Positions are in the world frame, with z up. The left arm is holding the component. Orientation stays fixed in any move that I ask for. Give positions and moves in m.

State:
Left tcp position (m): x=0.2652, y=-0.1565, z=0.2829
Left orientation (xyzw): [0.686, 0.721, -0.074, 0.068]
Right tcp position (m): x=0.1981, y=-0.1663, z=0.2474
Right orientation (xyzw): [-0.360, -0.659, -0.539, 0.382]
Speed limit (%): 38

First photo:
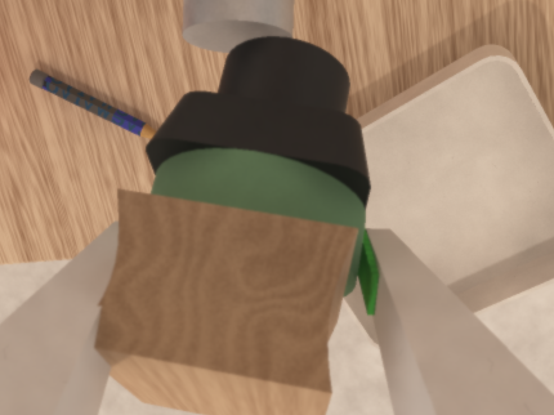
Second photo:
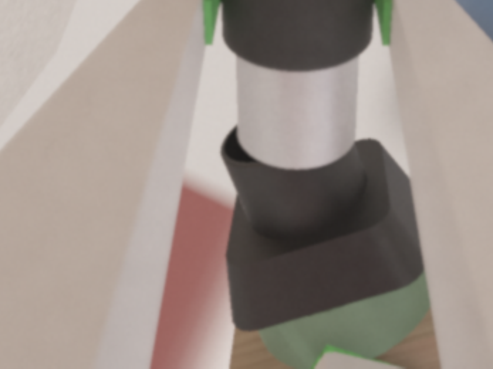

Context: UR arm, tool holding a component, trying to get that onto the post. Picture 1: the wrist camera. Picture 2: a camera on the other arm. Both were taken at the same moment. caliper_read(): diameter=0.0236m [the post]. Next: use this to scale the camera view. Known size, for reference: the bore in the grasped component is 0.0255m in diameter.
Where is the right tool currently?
x=0.1981, y=-0.1663, z=0.2474

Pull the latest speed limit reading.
38%
